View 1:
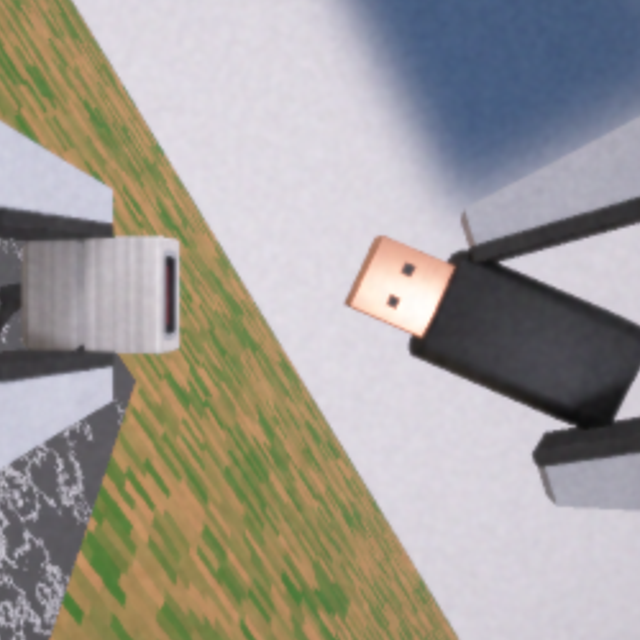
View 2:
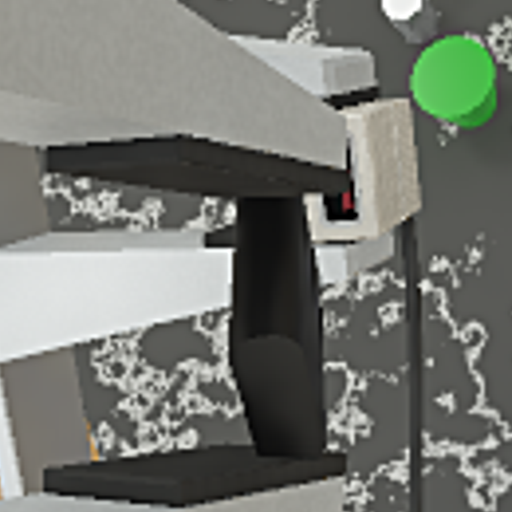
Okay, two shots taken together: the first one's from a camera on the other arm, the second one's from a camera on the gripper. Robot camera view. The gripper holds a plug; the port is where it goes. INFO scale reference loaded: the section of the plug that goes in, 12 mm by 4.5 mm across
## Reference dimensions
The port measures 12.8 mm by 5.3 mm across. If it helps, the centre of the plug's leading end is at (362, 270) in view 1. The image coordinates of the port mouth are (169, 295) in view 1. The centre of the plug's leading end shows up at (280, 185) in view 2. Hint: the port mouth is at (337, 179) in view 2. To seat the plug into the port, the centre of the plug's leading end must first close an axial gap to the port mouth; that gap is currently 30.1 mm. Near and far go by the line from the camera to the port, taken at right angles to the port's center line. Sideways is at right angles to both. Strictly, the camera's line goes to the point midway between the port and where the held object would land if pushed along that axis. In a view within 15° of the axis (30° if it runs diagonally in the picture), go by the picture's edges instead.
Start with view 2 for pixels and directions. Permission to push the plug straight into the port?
Not yet. Tilt the plug's back end 28.5 degrees toward the top of the picture and 9.3 degrees away from the viewer, pivoting on its tip. Shift the plug 2.5 mm toward the bottom of the picture and 4.5 mm away from the viewer. Then guide it straight in.
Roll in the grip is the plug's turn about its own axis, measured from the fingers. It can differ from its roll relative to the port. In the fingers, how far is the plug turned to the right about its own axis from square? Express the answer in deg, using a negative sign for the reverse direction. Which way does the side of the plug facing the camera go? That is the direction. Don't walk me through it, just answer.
-12.2
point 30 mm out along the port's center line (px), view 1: (359, 295)
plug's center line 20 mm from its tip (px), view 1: (483, 322)
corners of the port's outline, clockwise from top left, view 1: (164, 255), (174, 257), (174, 332), (164, 334)
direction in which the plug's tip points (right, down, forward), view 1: [-0.91, -0.40, 0.06]
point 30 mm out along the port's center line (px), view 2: (259, 216)
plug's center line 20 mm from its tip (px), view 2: (279, 277)
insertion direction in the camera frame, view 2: [0.31, -0.28, 0.91]
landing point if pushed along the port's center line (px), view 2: (355, 152)
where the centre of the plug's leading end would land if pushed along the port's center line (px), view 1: (176, 272)
